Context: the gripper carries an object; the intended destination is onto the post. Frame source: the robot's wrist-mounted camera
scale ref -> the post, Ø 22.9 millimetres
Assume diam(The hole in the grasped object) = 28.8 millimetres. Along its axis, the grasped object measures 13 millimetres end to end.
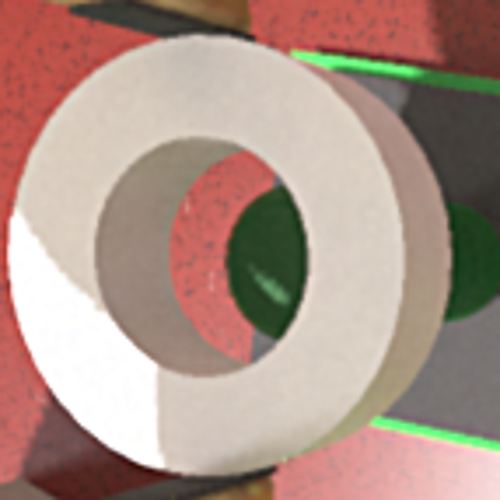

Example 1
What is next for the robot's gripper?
It's lined up and straight, so slide it straight on.
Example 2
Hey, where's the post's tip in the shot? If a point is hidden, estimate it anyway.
[288, 264]
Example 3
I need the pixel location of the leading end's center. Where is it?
[265, 257]
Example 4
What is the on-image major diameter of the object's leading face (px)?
396
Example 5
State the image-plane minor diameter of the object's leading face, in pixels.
356
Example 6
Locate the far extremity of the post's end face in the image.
[228, 264]
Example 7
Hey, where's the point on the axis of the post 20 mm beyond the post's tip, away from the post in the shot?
[195, 265]
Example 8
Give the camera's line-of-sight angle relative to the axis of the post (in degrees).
31.7
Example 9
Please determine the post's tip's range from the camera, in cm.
15.2 cm
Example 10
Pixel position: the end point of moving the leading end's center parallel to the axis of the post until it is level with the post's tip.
[296, 257]
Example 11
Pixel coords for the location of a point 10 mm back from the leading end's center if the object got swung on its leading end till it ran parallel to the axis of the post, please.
[217, 257]
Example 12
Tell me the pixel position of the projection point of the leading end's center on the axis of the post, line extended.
[257, 264]
